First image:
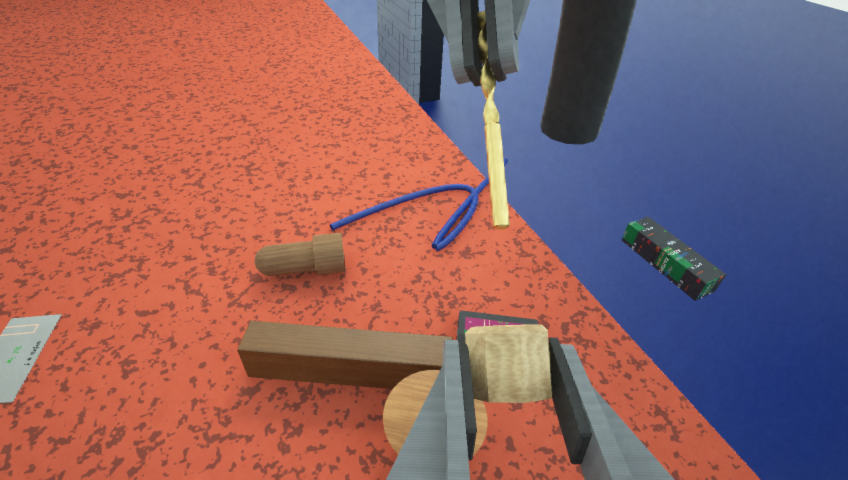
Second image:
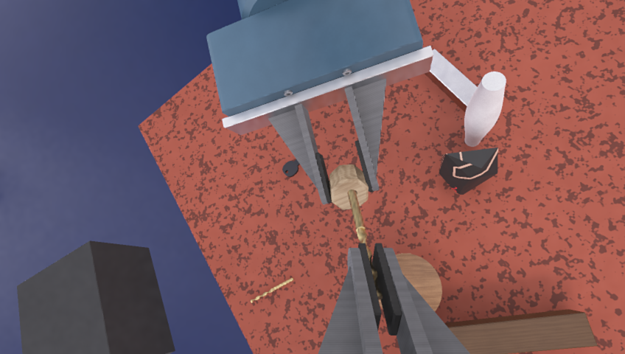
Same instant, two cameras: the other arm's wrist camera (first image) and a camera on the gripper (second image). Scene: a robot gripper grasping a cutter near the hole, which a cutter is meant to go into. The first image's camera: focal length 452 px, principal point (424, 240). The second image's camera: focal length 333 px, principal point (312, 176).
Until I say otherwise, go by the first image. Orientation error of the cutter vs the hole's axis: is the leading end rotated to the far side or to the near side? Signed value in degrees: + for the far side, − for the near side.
-3.1
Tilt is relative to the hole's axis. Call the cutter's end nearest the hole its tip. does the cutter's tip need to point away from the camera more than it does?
yes
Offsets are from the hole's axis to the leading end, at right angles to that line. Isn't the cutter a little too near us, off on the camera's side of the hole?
Yes
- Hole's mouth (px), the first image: (497, 326)
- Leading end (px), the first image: (501, 228)
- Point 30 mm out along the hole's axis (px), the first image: (490, 209)
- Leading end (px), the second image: (351, 192)
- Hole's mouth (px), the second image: (353, 193)
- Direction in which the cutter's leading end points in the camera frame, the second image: [-0.06, -0.56, 0.82]
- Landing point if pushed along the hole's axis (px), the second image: (345, 168)
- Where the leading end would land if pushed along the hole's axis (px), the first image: (508, 328)
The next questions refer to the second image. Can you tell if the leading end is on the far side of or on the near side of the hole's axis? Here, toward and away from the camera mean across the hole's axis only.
Near side
